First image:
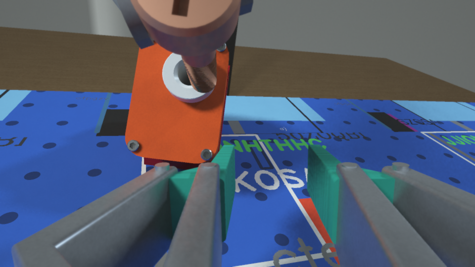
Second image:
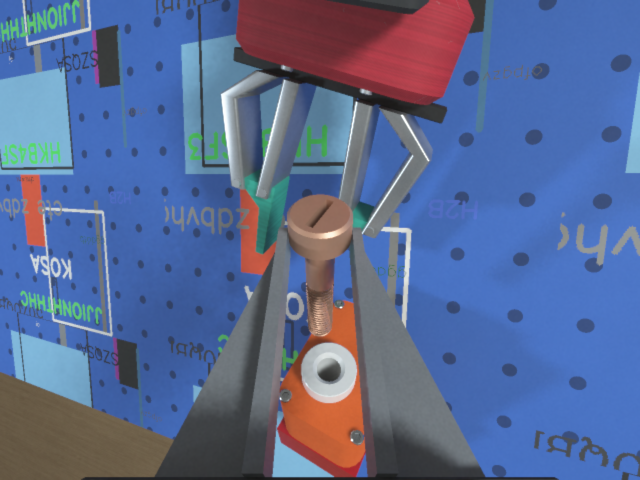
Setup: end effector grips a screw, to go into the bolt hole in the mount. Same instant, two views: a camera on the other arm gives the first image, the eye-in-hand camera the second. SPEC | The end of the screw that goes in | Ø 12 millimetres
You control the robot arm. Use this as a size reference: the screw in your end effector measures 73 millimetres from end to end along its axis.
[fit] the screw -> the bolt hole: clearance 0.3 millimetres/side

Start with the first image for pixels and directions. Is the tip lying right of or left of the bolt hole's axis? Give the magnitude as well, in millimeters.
right, 5.7 mm
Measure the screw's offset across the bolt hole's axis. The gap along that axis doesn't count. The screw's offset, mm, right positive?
5.7 mm
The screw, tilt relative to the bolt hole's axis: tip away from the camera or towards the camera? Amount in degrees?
away, 0.9°
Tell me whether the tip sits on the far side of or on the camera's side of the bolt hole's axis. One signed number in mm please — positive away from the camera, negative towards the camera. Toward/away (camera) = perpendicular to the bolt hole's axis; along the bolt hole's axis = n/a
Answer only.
-11.9
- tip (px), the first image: (203, 80)
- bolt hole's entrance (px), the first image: (189, 73)
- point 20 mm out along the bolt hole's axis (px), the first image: (184, 59)
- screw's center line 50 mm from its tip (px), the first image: (194, 31)
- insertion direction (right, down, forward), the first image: [-0.06, 0.10, 0.99]
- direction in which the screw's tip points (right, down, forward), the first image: [-0.07, 0.09, 0.99]
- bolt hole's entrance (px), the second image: (329, 367)
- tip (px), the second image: (320, 326)
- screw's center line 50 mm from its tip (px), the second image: (320, 258)
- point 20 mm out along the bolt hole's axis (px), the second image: (330, 349)
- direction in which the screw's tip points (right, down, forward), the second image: [0.00, 0.71, 0.71]
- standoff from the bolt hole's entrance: 19.6 mm
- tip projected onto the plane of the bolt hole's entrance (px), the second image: (319, 345)
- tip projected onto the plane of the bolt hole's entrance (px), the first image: (206, 91)
